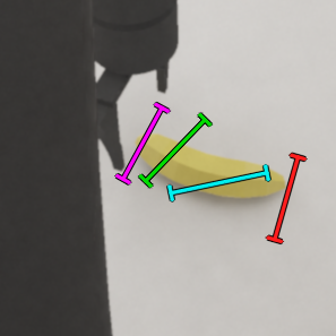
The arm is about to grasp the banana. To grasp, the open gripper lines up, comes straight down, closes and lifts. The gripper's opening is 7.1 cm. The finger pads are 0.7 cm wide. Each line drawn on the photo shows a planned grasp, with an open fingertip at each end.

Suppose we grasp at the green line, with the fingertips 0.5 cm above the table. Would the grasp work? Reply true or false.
true
